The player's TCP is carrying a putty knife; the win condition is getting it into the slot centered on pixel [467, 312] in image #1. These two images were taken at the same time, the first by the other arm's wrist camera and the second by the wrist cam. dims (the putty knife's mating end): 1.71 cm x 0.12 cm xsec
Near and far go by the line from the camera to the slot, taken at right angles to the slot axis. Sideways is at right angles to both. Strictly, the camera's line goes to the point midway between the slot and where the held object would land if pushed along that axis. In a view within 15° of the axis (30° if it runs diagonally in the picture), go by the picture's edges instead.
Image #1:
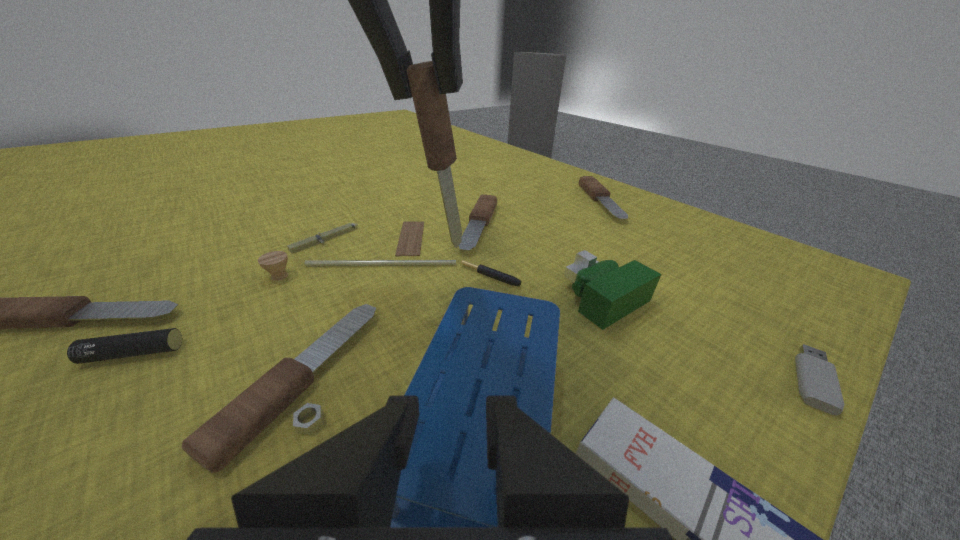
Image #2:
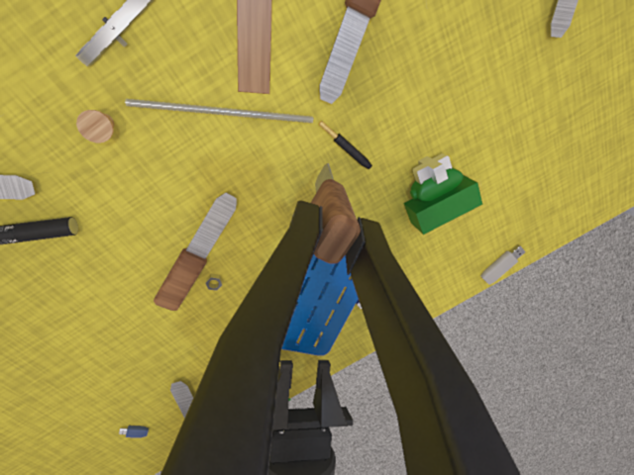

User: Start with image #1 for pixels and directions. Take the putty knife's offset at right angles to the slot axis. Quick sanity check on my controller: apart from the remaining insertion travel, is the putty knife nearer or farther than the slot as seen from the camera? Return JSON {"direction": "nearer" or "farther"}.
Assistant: {"direction": "farther"}
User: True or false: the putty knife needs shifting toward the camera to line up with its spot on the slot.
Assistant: True
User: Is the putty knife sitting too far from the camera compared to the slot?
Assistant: Yes
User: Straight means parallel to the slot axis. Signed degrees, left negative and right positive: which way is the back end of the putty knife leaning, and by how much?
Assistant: -9°
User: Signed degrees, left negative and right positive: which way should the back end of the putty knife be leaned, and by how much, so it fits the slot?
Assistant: +9°
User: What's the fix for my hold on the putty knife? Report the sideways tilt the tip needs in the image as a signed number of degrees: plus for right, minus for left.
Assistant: -9°
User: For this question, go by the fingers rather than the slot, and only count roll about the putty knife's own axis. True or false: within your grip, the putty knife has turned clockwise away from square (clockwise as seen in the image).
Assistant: True
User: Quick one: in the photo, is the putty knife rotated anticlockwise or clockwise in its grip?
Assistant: It's rotated clockwise in its grip.
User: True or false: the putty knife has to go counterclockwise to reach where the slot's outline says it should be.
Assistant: True.
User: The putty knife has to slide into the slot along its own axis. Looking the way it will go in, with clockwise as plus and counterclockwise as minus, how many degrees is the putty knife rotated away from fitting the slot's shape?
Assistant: +7°
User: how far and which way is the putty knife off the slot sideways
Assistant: 6 mm left
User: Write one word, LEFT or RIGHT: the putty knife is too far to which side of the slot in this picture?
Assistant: LEFT
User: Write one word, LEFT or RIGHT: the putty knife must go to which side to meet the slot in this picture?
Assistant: RIGHT
